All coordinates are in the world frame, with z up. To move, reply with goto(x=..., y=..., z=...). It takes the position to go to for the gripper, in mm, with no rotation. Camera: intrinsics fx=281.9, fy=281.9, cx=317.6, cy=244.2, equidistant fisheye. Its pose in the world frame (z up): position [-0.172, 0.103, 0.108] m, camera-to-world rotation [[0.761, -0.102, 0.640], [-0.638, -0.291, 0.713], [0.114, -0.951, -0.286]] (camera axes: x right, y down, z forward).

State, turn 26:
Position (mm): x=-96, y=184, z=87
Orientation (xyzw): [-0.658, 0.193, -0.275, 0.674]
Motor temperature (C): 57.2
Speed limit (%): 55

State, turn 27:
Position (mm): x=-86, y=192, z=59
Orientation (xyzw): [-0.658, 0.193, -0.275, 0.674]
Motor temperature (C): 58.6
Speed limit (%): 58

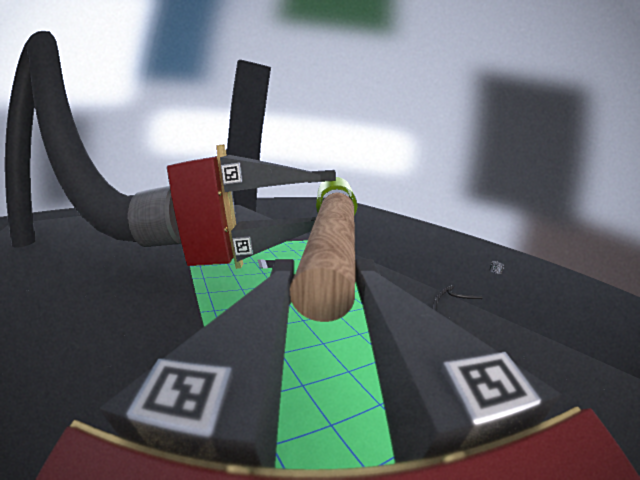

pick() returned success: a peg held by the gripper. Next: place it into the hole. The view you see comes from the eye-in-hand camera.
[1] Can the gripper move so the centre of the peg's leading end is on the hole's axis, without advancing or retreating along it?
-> goto(x=-86, y=192, z=59)
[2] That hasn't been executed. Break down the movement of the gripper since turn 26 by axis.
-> x=10, y=8, z=-28
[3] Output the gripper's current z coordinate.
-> 59 mm
